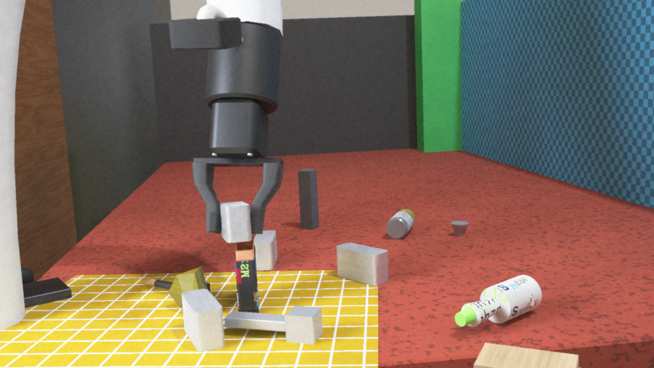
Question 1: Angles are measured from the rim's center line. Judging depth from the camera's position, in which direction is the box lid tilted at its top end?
Away from the camera's position
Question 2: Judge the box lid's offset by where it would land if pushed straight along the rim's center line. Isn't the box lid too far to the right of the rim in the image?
No
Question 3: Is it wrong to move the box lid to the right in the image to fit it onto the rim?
No
